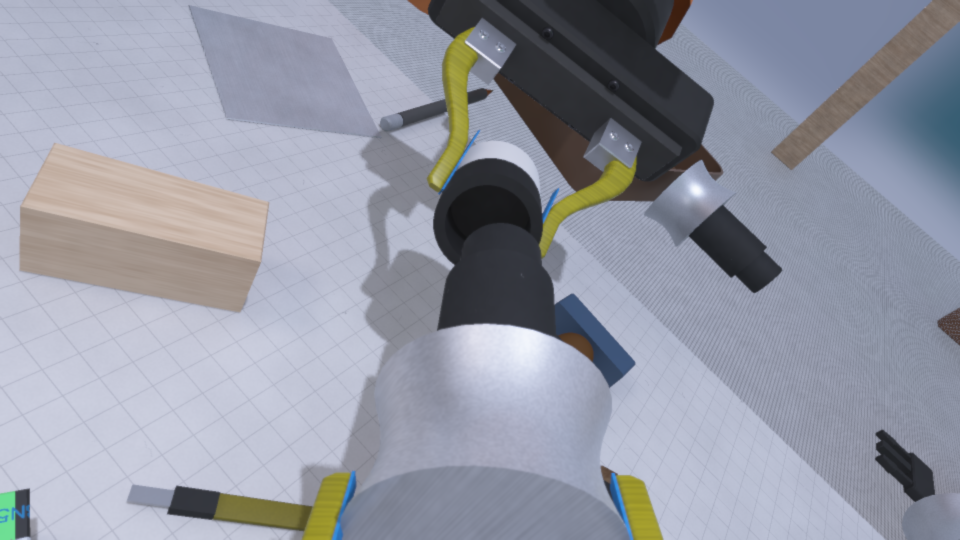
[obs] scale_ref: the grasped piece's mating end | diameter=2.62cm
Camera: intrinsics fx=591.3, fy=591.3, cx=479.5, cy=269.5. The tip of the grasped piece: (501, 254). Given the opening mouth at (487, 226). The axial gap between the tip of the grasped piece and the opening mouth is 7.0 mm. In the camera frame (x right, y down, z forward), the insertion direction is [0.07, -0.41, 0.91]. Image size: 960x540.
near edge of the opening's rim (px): (492, 185)
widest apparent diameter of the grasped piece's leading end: 76 px
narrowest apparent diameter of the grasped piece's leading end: 60 px
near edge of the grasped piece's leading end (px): (505, 223)
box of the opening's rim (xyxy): [445, 185, 530, 266]
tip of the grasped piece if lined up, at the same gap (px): (486, 234)
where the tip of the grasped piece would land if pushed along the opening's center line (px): (502, 246)
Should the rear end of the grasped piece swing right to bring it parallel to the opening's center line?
no
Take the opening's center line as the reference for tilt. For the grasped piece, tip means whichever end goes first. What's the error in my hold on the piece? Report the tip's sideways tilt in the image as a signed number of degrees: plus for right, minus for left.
-2°
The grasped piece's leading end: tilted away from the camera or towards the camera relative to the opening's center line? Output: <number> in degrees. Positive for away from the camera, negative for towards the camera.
-15
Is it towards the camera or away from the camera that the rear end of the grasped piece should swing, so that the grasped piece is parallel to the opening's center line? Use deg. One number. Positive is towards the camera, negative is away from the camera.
15
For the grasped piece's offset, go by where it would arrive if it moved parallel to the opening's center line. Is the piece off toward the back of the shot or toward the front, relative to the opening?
Toward the back
